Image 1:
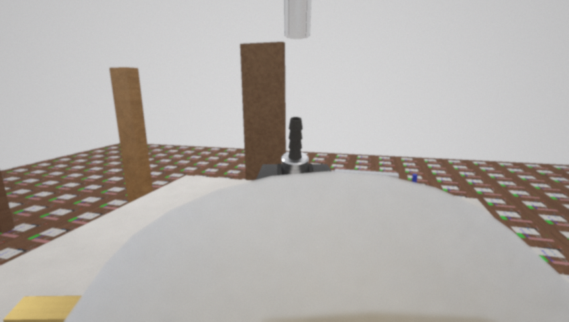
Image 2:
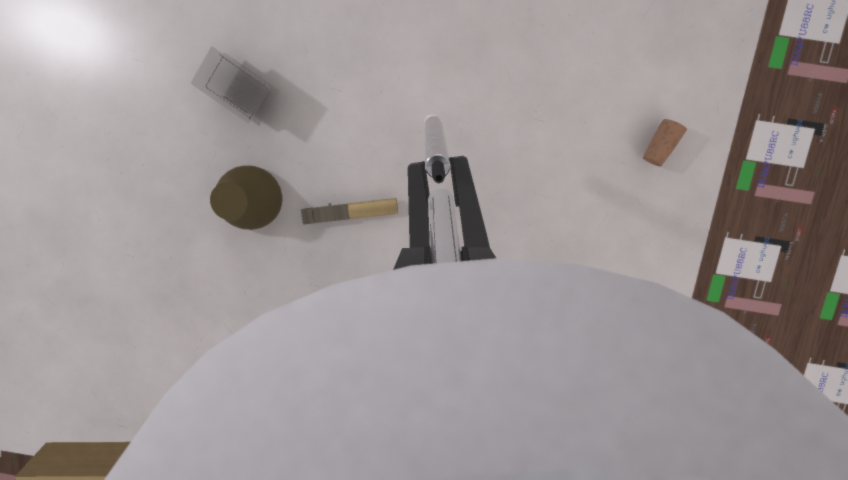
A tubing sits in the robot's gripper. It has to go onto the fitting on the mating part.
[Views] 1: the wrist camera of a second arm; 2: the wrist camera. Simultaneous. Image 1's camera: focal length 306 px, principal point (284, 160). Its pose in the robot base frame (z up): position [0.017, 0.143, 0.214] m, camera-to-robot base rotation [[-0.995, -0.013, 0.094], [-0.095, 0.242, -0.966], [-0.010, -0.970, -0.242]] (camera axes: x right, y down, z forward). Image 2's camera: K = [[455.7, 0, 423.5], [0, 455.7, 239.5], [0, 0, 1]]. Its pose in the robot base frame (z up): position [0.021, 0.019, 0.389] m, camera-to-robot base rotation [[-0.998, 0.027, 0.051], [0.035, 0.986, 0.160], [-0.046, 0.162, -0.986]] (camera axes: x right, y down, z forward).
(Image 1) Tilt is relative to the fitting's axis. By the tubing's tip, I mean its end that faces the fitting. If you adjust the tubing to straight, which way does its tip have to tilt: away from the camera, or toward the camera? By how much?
Toward the camera, 8 degrees
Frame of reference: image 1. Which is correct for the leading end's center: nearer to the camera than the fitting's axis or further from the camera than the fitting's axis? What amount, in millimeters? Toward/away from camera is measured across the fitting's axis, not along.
1.5 mm further
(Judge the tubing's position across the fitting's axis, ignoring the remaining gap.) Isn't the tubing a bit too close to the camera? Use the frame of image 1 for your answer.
No
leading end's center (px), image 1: (297, 35)
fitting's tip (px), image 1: (295, 118)
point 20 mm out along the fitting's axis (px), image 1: (296, 66)
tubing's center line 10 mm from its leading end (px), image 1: (297, 3)
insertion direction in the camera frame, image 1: [0.00, 0.87, 0.50]
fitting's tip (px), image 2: (438, 178)
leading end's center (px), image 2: (440, 199)
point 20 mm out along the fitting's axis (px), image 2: (440, 194)
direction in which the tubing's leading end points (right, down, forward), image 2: [-0.01, -0.55, 0.84]
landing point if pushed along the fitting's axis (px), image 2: (438, 174)
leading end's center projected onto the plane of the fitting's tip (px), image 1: (295, 117)
